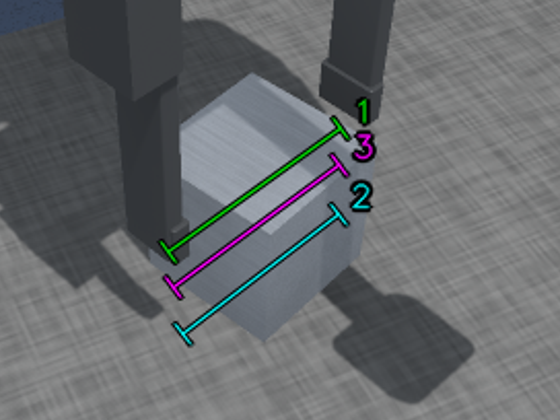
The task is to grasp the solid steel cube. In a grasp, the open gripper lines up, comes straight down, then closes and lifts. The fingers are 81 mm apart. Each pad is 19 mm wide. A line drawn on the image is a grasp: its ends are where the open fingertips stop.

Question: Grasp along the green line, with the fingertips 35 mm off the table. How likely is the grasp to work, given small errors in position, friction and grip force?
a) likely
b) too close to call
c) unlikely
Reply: a
